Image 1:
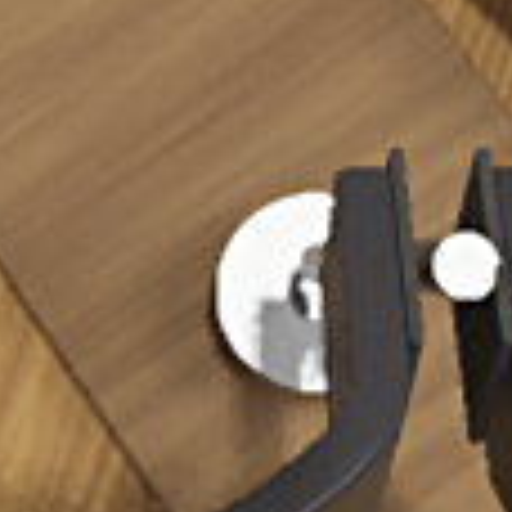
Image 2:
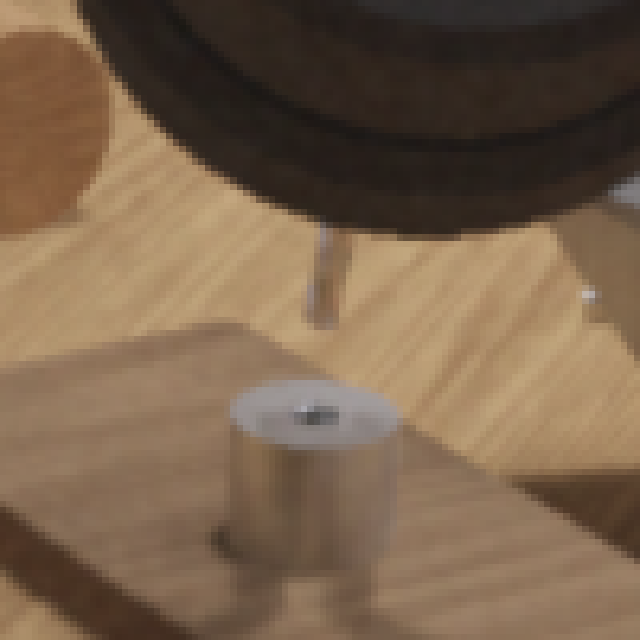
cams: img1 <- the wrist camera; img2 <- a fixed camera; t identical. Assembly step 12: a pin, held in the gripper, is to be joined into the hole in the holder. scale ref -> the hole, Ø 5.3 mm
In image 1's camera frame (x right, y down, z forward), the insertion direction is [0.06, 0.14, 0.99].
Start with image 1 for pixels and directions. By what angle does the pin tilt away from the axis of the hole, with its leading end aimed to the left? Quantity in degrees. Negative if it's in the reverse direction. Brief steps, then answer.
Leading end at (318, 263)
50 mm back along its center line: (451, 265)
If it were straight, that would be at (340, 240)
The difference has a component of 111.1 px to the right
At about 14.78 px/mm, that's 111.1 / 14.78 = 7.5 mm
Its back end leans asin(7.5 / 50) = 9° that way, so its leading end points to the left
Final answer: 9
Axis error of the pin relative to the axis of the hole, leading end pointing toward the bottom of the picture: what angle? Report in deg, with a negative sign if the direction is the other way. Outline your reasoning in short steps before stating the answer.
Leading end at (318, 263)
50 mm back along its center line: (451, 265)
If it were straight, that would be at (340, 240)
The difference has a component of 24.9 px toward the bottom of the picture
At about 14.75 px/mm, that's 24.9 / 14.75 = 1.7 mm
Its back end leans asin(1.7 / 50) = 2° that way, so its leading end points toward the top of the picture
Final answer: -2
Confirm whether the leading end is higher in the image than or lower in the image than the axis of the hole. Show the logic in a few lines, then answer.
Leading end at (318, 263), hole at (315, 292)
Gap along the axis ≈ 10.4 mm
Pushed straight in, it lands at (315, 266)
Its miss has a component of 25.8 px toward the top of the picture
Scale that way ≈ 9.93 px/mm
Offset = 25.8 / 9.93 = 2.6 mm
Final answer: Higher
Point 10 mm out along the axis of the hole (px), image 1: (318, 291)
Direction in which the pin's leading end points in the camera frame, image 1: [-0.09, 0.10, 0.99]
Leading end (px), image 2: (319, 321)
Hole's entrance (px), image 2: (315, 413)
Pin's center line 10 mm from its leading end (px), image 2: (335, 243)
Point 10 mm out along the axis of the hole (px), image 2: (318, 333)
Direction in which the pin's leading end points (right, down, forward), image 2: [-0.21, 0.85, 0.49]
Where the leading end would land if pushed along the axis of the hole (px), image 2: (316, 404)
